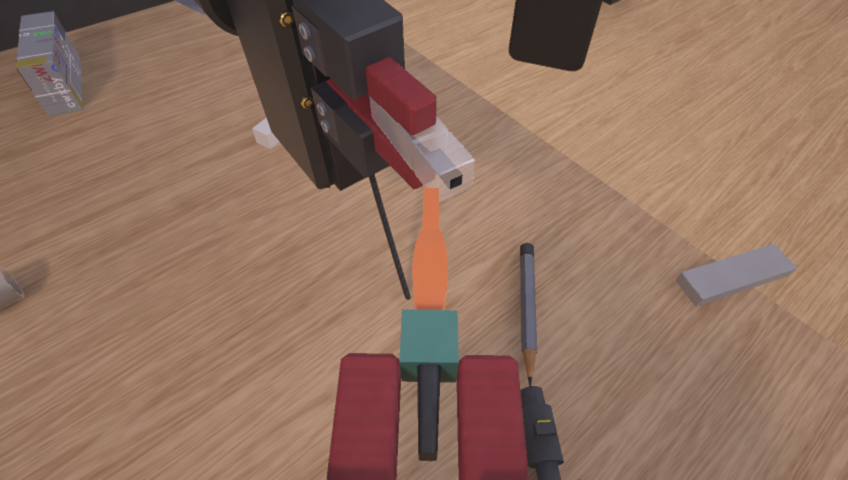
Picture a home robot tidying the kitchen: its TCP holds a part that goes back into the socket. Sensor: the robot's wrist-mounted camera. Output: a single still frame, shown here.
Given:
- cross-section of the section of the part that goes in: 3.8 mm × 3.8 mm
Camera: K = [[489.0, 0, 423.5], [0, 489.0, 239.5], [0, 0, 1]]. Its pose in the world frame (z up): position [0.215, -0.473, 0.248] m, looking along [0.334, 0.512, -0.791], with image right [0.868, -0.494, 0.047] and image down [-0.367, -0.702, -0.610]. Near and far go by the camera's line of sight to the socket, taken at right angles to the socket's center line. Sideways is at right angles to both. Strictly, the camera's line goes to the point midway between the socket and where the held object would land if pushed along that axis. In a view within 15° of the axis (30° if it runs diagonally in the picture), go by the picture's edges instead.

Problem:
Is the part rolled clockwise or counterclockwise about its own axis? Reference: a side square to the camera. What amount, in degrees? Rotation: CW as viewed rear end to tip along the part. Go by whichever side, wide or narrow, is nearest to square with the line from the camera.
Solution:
Hard to tell from this view: probably between 11.0° clockwise and 19.0° counterclockwise. A closer look or another angle would help.
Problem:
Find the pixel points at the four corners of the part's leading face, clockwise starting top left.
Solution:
x=423, y=187, x=439, y=187, x=438, y=197, x=423, y=197
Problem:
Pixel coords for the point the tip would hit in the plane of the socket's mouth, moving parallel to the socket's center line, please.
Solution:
x=409, y=163
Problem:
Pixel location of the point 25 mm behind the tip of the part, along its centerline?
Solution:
x=430, y=281
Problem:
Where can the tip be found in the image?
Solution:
x=431, y=192
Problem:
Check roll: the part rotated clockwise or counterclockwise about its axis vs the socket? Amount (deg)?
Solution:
Hard to tell from this view: probably between 24.0° clockwise and 6.0° counterclockwise. I'd look again from closer, or from another side.
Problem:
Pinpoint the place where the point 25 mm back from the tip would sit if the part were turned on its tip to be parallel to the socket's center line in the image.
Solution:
x=488, y=267
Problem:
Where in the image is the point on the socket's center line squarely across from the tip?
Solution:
x=477, y=208
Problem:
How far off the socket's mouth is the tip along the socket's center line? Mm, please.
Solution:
11.3 mm
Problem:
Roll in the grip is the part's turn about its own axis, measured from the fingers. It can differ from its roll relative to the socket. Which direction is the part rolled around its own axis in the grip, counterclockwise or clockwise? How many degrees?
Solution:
Can't tell exactly from this view: probably between 7.0° clockwise and 23.0° counterclockwise. A closer look or another angle would help.
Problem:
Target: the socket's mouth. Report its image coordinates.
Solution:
x=456, y=182
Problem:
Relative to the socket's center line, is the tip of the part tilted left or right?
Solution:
Right
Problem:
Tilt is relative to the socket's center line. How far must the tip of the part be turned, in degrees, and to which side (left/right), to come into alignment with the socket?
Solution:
27.8 degrees, left
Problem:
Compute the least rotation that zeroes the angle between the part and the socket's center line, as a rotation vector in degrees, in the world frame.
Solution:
[-3, 0, 31]
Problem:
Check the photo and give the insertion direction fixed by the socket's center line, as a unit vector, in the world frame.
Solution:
[0.00, 1.00, 0.00]
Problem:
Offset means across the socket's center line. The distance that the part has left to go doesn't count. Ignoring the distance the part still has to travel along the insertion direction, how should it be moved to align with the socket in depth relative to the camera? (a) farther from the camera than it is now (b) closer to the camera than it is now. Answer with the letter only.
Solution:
a
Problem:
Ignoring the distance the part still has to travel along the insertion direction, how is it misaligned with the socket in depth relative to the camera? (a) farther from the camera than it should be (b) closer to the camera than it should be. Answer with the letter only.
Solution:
b
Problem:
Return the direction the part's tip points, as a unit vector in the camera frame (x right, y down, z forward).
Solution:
[0.02, -0.82, 0.57]
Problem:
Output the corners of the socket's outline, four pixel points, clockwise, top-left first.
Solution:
x=450, y=180, x=462, y=174, x=462, y=184, x=449, y=189
